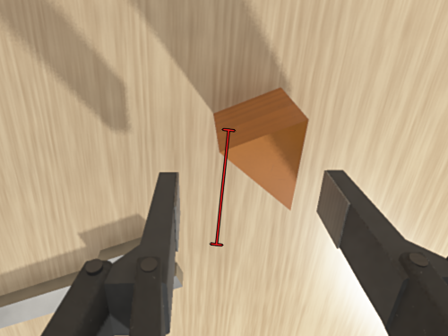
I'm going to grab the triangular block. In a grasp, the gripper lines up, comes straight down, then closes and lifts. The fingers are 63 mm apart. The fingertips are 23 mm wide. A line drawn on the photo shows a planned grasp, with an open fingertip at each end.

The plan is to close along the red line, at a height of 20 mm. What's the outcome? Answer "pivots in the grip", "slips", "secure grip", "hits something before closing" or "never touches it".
hits something before closing
